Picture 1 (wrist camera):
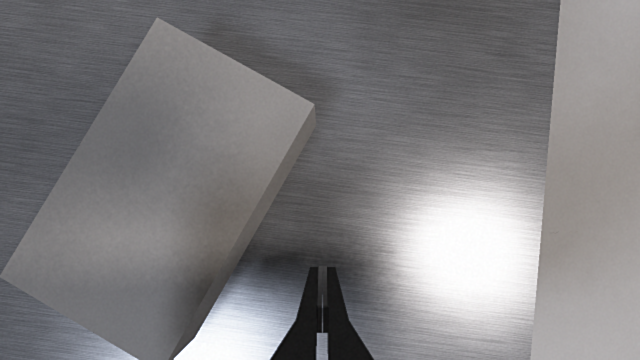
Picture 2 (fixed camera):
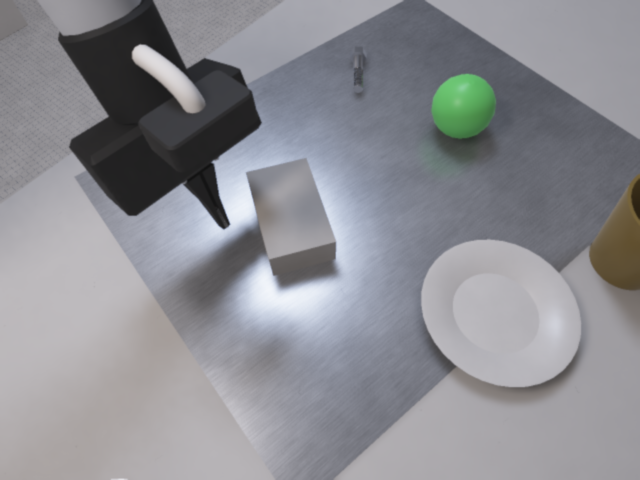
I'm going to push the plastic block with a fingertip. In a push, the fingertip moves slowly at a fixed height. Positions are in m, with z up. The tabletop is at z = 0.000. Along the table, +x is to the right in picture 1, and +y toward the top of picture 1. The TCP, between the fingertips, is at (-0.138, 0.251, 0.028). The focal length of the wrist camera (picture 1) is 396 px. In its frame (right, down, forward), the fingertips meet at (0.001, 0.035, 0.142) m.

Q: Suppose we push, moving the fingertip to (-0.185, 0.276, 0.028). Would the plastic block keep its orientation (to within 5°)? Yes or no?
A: Yes

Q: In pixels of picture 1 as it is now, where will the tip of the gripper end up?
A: (194, 205)

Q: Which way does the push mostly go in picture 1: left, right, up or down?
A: left

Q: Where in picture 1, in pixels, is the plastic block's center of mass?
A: (177, 191)

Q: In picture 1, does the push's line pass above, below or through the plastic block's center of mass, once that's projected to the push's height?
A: Through it

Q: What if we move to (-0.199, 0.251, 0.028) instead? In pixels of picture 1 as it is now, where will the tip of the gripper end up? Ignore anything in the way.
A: (154, 277)

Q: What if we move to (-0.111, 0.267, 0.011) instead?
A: (389, 229)

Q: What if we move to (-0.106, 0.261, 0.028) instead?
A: (411, 247)

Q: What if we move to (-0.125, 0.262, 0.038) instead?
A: (362, 247)

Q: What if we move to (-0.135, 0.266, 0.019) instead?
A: (329, 233)
